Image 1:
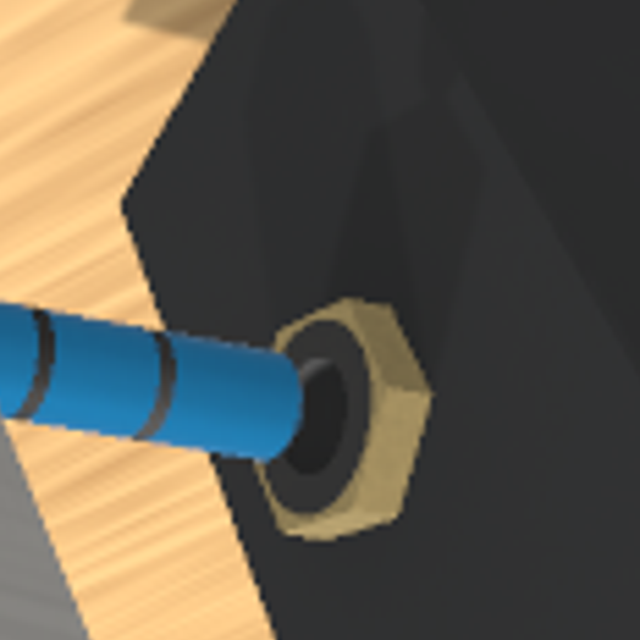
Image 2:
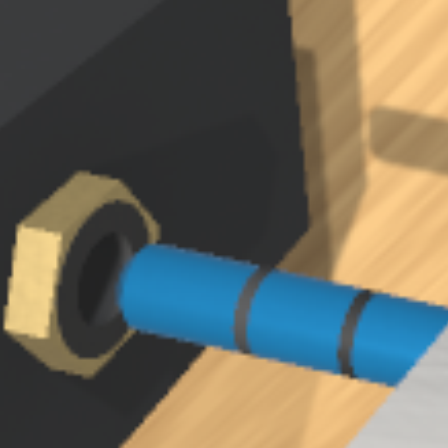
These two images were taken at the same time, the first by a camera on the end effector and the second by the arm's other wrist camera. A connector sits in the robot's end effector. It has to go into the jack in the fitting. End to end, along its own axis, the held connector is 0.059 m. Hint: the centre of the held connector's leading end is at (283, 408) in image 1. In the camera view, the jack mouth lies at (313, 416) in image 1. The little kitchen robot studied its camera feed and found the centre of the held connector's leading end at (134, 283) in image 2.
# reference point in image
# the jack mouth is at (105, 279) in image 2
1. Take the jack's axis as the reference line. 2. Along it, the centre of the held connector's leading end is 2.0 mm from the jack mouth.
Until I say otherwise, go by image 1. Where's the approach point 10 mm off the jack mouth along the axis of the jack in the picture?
(163, 390)
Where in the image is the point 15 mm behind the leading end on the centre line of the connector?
(52, 368)
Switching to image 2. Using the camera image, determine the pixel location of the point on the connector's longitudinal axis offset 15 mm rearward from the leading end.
(337, 328)
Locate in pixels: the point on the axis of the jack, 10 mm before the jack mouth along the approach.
(240, 309)
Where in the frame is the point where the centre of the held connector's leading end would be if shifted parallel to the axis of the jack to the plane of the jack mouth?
(107, 278)
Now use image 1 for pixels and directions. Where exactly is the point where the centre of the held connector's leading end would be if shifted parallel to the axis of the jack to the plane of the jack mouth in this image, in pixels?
(312, 413)
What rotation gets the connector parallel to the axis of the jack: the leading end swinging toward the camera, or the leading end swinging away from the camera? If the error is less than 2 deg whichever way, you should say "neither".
neither
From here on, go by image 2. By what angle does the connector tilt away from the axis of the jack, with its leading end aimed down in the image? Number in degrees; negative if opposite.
0
